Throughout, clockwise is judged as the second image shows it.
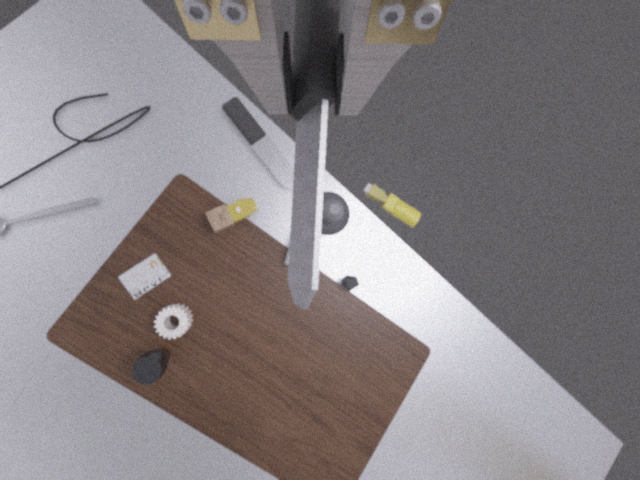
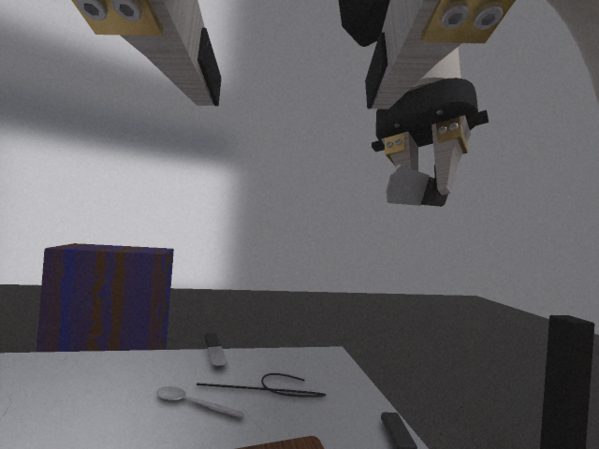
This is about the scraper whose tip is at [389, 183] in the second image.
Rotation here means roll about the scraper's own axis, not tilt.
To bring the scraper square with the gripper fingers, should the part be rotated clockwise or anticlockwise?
anticlockwise
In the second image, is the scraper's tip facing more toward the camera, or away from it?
toward
